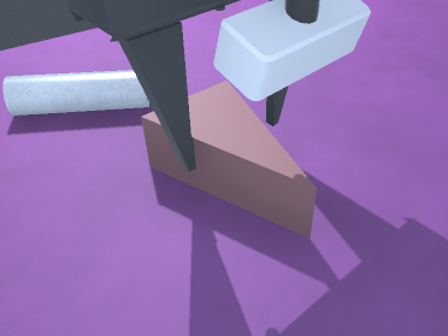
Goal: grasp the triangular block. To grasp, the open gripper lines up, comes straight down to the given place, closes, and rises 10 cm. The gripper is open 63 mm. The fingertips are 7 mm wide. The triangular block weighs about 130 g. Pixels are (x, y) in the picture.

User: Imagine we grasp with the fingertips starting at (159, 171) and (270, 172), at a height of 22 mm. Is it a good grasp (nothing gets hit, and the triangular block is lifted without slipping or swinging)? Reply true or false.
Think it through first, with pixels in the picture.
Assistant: Way in: a finger hits the triangular block at (272, 146).
Answer: false
